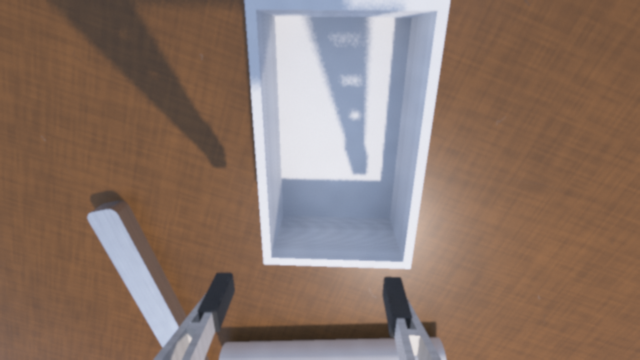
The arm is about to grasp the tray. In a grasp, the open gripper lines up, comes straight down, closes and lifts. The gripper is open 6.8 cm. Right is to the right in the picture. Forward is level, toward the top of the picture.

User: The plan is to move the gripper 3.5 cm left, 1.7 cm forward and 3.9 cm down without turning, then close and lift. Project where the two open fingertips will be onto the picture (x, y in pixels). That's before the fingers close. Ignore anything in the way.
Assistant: (188, 207) and (310, 209)

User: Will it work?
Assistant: Yes
